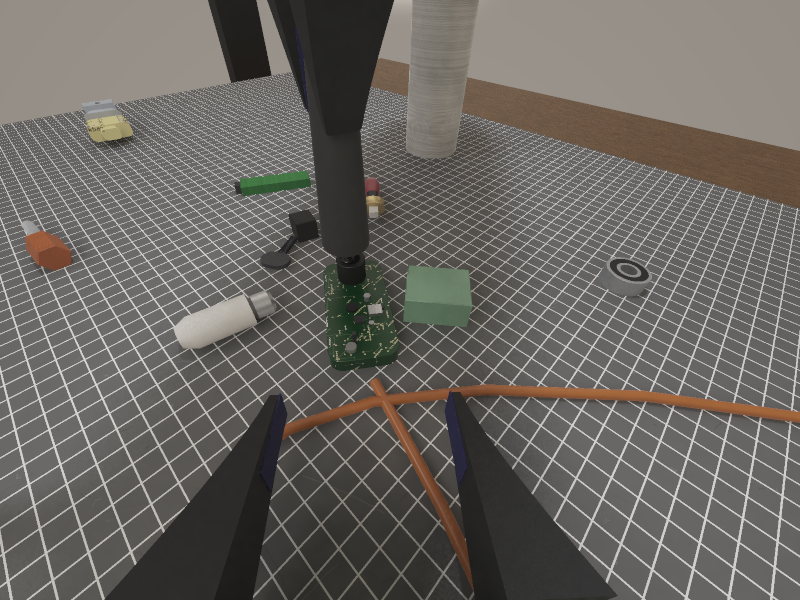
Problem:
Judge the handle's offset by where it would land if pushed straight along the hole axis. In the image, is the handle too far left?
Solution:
Yes
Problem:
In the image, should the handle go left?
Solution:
No
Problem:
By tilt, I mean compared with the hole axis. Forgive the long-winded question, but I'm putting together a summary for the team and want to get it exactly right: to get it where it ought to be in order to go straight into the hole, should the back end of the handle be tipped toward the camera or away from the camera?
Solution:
Away
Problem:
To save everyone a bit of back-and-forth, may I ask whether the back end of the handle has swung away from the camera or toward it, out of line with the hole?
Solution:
Toward
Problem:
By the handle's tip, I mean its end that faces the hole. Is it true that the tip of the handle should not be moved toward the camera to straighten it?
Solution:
No
